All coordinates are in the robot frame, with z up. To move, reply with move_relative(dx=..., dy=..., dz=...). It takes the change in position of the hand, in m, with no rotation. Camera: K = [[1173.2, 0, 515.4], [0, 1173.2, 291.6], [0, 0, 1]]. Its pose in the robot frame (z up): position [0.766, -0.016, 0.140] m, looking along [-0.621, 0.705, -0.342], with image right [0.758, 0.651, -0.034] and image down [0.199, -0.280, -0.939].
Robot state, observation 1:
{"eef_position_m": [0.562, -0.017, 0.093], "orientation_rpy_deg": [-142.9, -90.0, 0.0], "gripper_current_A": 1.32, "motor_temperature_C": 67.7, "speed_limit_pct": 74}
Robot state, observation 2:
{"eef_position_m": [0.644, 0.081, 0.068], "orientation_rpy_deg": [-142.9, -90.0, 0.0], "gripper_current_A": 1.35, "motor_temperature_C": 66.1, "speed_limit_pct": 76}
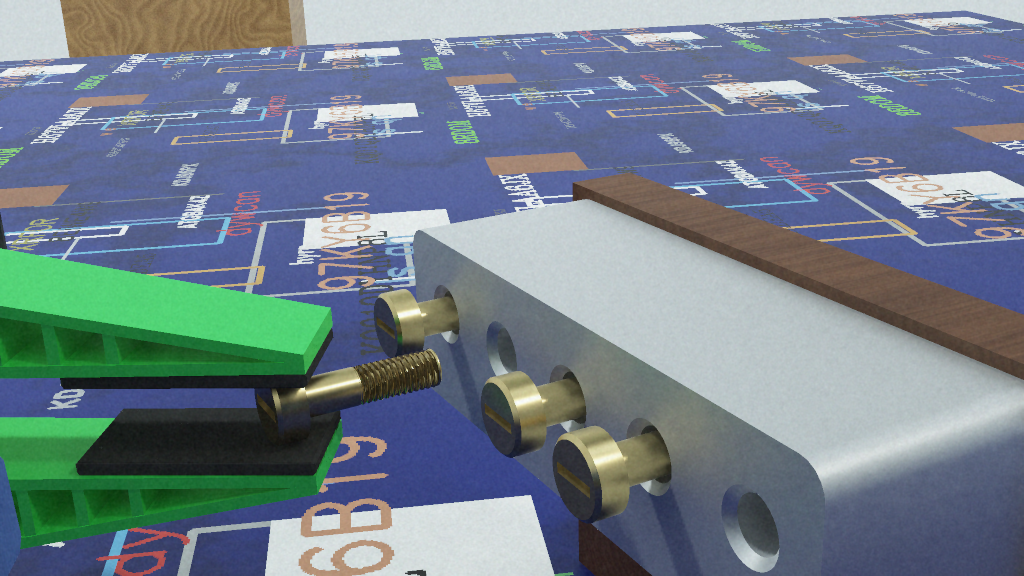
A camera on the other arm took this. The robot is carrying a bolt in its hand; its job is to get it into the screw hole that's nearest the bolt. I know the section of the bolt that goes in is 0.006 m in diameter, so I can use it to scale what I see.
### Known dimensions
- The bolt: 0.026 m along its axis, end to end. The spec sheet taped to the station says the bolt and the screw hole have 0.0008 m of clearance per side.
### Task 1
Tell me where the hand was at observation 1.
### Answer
[0.562, -0.017, 0.093]
